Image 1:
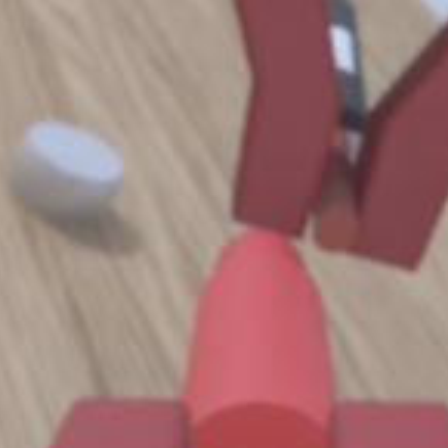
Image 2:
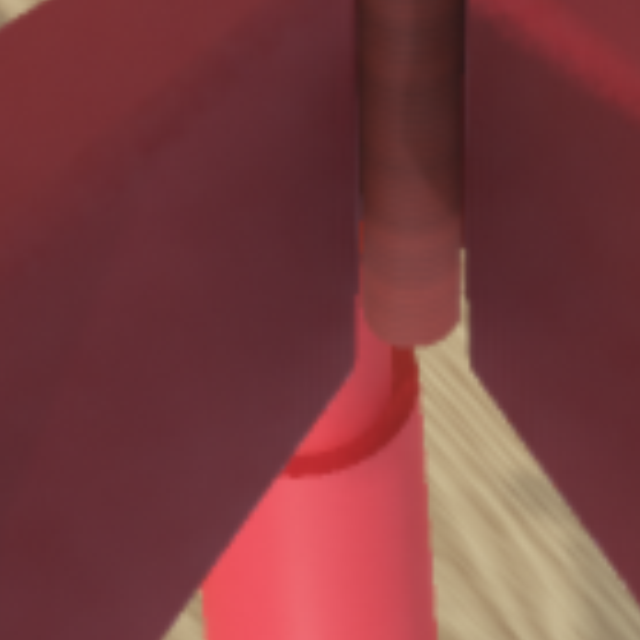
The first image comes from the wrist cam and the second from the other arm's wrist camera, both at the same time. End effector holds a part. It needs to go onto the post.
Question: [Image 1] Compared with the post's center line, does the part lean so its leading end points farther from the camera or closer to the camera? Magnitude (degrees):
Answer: Farther, 0.7°
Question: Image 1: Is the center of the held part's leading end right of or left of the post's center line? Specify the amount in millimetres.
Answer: Left, 9 mm
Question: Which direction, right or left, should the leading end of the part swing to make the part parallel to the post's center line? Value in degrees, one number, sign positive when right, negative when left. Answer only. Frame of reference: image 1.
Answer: 1.7
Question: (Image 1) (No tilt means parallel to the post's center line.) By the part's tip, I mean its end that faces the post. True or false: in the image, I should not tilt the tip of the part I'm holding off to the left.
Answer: True
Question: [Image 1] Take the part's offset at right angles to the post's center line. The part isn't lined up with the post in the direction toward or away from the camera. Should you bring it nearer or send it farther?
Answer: Nearer
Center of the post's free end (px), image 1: (334, 233)
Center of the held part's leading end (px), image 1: (260, 272)
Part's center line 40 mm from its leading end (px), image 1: (259, 406)
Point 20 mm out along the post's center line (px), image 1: (336, 290)
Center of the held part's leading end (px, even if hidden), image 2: (287, 213)
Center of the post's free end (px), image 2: (411, 309)
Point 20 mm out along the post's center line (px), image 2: (413, 534)
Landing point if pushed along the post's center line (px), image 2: (287, 209)
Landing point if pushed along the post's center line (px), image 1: (260, 272)
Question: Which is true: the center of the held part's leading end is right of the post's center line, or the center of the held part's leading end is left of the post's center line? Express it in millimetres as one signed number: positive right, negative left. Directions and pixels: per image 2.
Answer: -7
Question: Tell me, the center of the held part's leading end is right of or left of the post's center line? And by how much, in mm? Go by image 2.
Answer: Left, 7 mm
